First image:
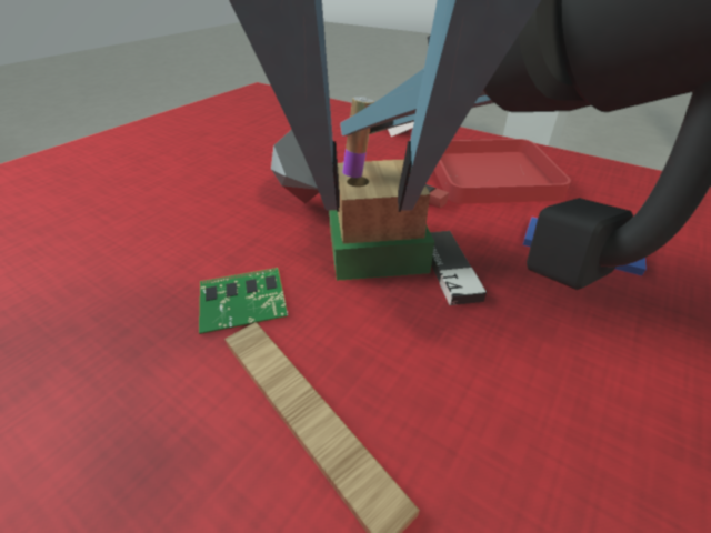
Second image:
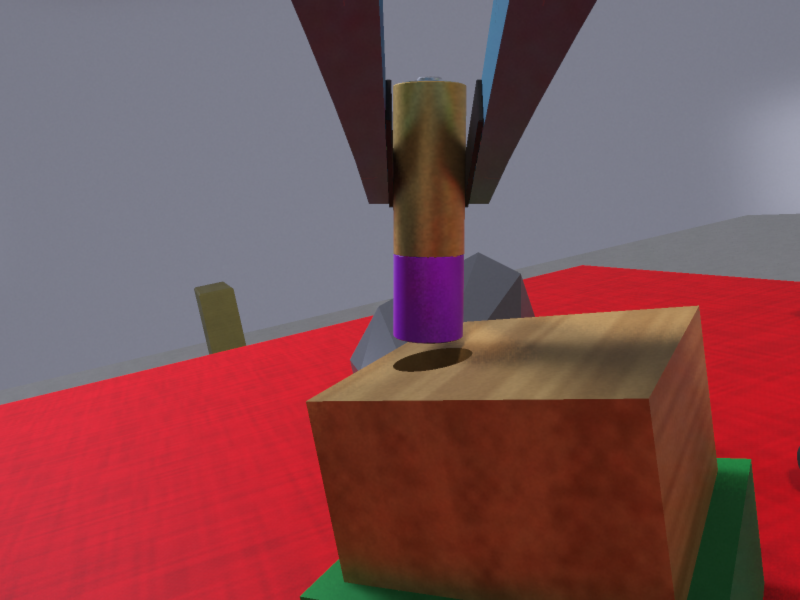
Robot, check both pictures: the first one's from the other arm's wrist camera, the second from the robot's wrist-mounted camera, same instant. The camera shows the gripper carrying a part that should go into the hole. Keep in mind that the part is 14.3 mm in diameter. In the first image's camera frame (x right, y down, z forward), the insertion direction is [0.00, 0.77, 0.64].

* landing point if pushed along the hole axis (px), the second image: (430, 351)
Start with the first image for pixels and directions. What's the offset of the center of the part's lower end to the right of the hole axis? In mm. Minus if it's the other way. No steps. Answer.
-3.8
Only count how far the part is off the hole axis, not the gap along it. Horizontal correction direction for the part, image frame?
right
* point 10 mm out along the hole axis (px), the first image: (358, 168)
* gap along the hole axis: 3.2 mm
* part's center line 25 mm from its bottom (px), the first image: (357, 138)
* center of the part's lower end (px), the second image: (428, 336)
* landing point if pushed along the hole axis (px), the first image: (352, 178)
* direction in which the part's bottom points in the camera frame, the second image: [0.00, 0.99, 0.17]
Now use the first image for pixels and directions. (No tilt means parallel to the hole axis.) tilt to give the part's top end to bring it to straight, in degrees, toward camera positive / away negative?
+6°
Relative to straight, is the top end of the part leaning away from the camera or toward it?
It leans 6 degrees away from the camera.
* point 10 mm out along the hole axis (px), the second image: (423, 310)
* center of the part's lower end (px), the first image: (352, 173)
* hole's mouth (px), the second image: (432, 359)
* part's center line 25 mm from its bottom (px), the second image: (429, 214)
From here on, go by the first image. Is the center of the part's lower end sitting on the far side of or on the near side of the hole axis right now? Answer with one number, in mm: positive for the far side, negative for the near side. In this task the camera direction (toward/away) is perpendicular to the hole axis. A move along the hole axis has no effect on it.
5.3
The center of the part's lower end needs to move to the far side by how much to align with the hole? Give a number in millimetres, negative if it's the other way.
-5.3
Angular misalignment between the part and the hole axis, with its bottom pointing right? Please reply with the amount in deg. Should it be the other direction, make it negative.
-9
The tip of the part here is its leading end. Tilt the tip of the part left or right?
Right
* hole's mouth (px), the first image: (358, 181)
